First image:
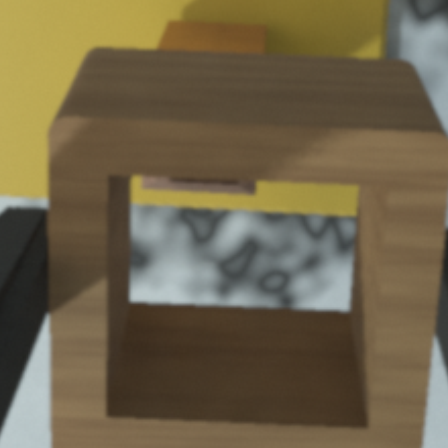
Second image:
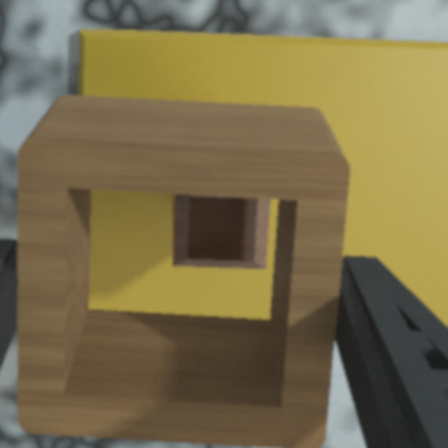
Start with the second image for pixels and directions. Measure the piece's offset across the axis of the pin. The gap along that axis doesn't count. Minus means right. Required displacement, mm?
-5.3 mm
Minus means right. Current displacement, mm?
5.3 mm
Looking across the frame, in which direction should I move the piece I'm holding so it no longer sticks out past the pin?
To the right.
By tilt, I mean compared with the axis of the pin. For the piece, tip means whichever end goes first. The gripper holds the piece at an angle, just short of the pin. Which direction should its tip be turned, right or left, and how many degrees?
Left, 2 degrees
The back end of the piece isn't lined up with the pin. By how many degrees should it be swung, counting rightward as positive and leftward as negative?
+2°
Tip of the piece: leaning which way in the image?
Right
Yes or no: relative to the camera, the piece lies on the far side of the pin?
No
